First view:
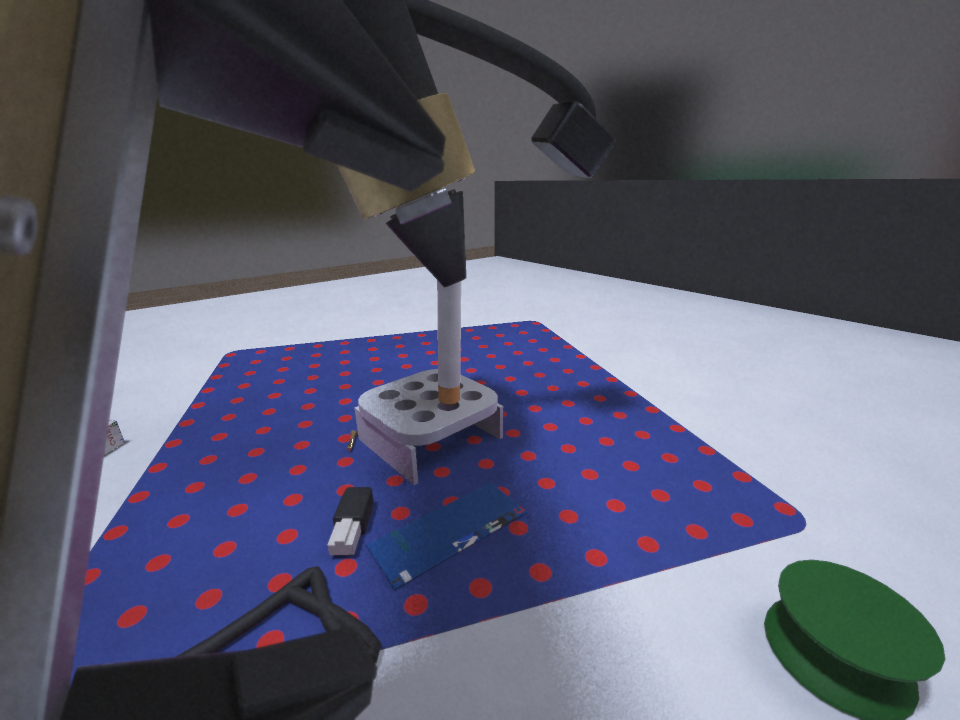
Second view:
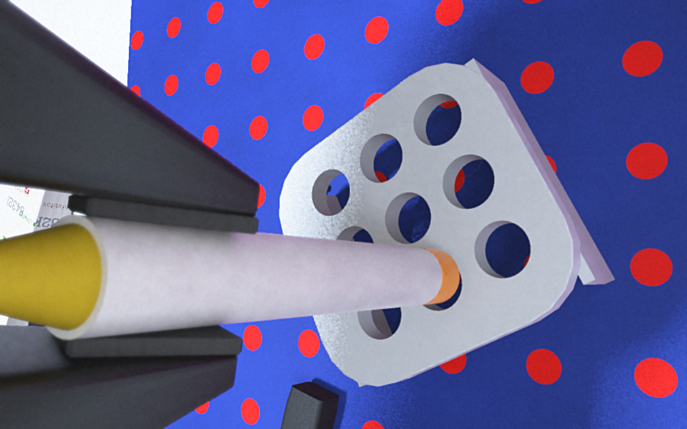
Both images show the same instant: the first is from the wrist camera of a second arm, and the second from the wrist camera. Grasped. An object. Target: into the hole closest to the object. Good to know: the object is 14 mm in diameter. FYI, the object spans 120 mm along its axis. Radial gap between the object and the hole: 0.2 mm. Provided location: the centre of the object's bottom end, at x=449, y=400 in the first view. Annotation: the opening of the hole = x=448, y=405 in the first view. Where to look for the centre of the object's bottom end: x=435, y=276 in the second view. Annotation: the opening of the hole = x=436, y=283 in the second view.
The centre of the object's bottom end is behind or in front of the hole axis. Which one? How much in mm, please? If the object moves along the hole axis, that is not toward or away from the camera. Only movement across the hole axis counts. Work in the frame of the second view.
In front, 1.0 mm

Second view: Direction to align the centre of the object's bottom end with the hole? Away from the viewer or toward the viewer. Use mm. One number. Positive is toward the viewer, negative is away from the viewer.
-1.0

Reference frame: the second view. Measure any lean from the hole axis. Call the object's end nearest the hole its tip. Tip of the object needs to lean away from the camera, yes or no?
No

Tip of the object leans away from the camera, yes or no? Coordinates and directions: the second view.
Yes

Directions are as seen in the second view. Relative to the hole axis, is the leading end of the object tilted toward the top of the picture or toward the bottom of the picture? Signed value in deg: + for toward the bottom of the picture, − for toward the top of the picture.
0

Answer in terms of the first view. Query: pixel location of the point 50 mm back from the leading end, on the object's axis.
x=449, y=326

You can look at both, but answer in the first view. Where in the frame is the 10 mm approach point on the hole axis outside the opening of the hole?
x=447, y=391

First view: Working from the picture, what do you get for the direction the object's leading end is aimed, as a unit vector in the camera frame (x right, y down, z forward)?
[-0.03, 0.92, 0.39]

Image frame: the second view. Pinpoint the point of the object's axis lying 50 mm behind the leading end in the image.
x=327, y=276

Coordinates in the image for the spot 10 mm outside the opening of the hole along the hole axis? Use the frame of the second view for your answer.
x=419, y=283

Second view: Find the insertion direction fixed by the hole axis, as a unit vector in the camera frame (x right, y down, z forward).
[0.57, 0.09, 0.82]

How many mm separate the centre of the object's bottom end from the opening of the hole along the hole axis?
2.6 mm

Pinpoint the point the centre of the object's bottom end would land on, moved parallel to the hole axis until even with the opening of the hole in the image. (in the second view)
x=439, y=276

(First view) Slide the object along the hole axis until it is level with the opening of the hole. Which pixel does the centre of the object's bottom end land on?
x=449, y=403

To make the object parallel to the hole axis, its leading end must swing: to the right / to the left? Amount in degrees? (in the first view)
Right, 2 degrees
